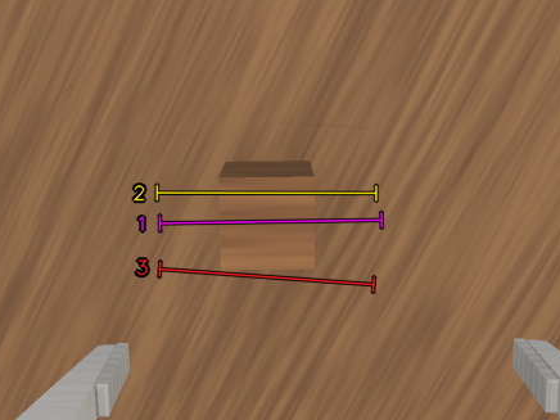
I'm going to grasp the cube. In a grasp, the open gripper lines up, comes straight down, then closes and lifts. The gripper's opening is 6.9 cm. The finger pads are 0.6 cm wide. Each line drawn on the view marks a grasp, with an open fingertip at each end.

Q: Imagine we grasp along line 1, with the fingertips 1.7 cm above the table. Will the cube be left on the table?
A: No
